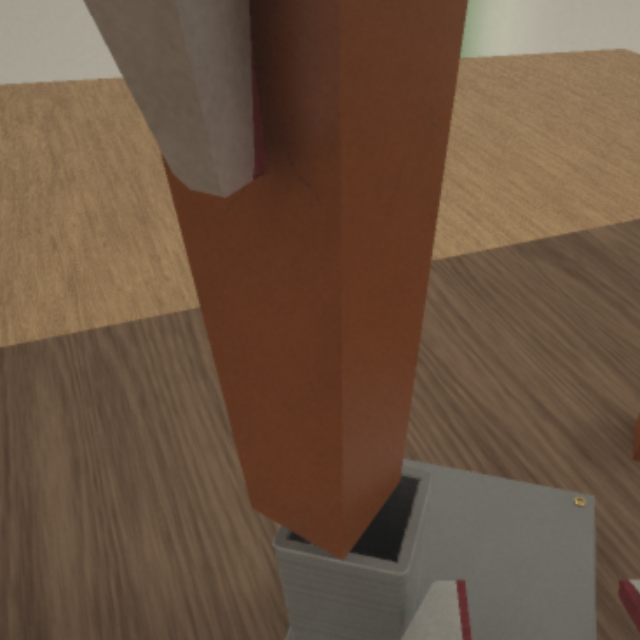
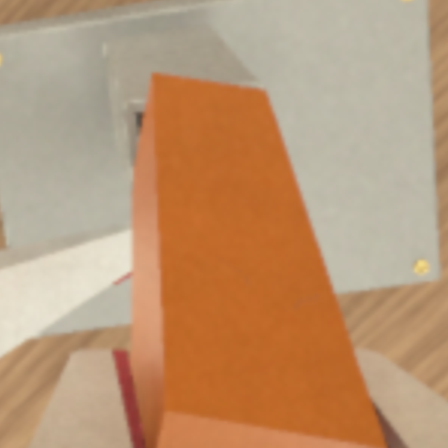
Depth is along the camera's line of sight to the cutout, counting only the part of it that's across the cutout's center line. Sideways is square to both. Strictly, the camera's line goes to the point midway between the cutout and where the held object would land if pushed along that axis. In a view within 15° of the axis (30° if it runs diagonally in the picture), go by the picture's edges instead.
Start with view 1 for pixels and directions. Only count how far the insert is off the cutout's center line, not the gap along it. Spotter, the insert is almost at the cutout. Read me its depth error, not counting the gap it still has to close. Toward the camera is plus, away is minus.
-2 mm
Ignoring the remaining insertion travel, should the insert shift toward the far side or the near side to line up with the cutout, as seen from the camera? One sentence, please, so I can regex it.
It should shift toward the near side.
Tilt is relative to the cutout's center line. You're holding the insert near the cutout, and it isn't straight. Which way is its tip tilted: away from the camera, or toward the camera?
away
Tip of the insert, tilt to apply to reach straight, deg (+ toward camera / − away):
8°
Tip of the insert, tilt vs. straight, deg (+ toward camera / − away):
-8°
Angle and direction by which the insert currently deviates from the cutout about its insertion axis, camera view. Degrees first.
17° clockwise
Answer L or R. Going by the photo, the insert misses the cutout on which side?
L
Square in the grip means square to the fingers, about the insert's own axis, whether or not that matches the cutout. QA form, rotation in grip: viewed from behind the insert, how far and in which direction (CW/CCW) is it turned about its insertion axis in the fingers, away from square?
8° CW
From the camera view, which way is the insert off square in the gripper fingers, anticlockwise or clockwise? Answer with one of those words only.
clockwise
